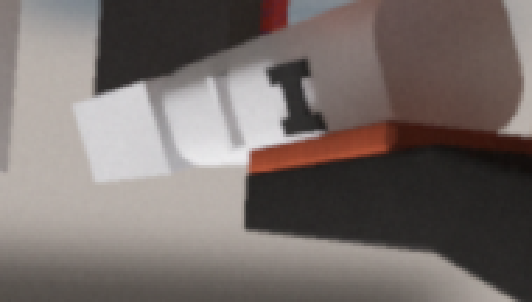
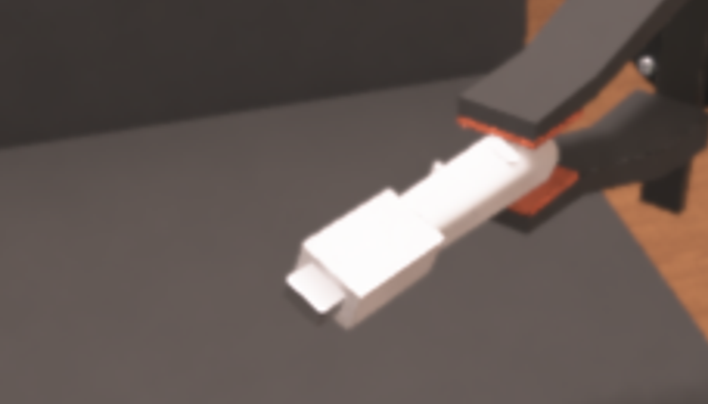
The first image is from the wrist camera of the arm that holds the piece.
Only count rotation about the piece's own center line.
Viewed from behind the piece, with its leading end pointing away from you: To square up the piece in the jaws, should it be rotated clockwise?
Yes
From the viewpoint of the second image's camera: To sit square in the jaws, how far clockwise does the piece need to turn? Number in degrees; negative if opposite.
-21.0
